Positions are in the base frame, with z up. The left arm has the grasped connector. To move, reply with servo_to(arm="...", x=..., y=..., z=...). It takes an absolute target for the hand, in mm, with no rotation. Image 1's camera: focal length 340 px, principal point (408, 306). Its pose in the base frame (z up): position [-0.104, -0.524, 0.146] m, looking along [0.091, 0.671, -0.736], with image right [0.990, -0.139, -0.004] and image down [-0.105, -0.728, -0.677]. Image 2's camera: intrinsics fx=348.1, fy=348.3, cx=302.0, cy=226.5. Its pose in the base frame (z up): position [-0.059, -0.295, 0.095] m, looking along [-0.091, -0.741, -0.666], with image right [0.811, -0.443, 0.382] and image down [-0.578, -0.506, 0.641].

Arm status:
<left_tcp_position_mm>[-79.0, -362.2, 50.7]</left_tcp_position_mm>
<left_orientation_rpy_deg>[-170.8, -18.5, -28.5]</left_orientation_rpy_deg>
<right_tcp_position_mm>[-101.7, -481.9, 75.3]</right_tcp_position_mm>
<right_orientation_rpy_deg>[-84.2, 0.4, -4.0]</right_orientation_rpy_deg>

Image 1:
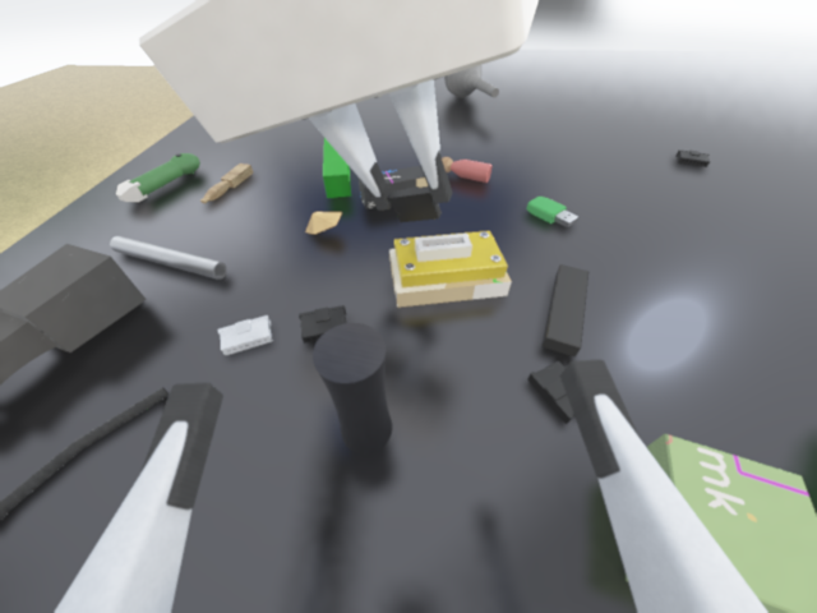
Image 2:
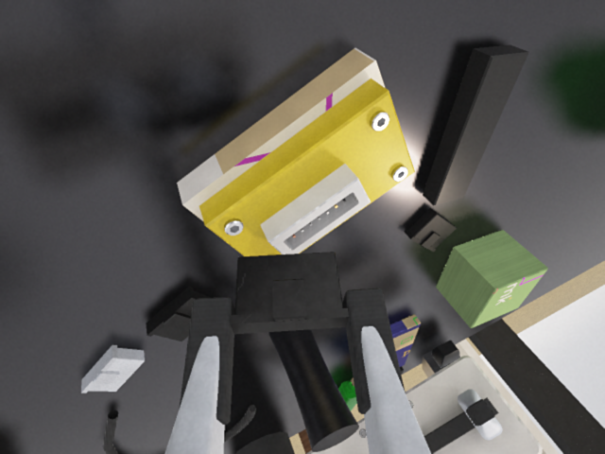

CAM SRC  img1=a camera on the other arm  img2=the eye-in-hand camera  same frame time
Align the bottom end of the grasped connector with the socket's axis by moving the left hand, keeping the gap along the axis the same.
servo_to(arm="left", x=-67.1, y=-371.0, z=50.7)
